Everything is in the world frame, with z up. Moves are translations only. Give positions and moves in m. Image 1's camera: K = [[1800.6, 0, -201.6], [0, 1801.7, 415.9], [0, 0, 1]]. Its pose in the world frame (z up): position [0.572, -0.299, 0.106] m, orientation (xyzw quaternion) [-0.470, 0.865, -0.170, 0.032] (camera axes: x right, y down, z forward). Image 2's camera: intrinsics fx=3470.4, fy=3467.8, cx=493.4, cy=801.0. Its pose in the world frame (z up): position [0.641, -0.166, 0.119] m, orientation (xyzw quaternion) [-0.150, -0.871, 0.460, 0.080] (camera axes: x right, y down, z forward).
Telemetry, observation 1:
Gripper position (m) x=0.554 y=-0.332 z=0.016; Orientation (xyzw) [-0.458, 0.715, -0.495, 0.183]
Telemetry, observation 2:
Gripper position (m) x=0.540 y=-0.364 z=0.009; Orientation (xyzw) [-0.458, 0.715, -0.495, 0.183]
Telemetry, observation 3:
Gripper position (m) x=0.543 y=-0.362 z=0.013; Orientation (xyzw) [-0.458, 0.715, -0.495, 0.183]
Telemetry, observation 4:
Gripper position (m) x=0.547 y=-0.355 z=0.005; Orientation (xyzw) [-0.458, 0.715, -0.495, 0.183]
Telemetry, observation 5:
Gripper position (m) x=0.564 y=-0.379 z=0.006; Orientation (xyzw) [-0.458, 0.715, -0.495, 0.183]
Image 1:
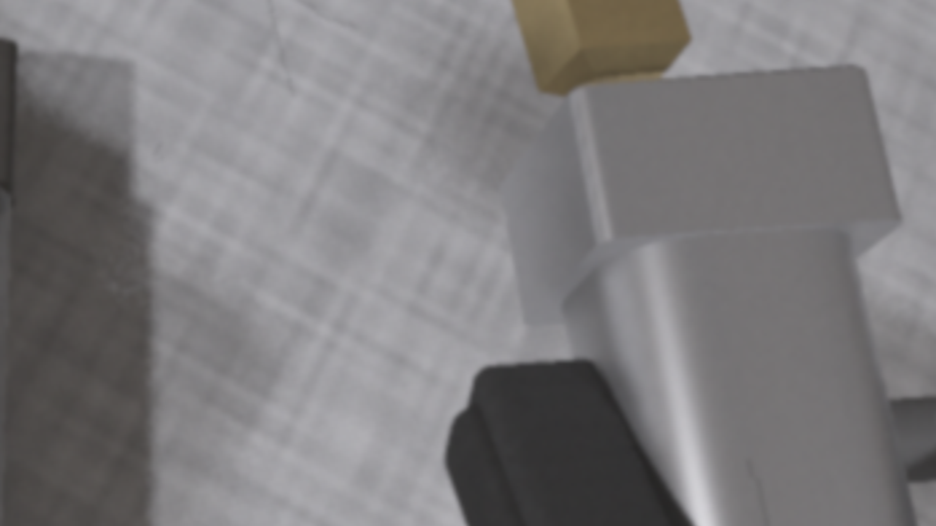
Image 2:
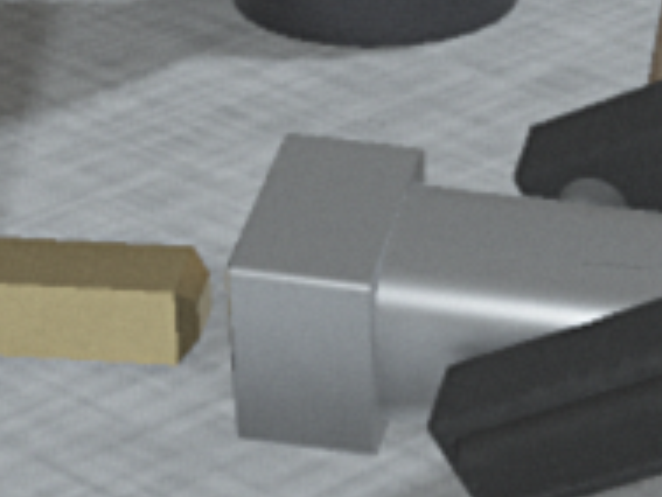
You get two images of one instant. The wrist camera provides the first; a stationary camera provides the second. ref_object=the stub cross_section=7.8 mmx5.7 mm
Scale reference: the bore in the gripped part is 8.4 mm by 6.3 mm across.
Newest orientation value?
[-0.458, 0.715, -0.495, 0.183]

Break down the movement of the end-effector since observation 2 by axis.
x=0.024 y=-0.015 z=-0.003

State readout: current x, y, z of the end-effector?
x=0.564 y=-0.379 z=0.006
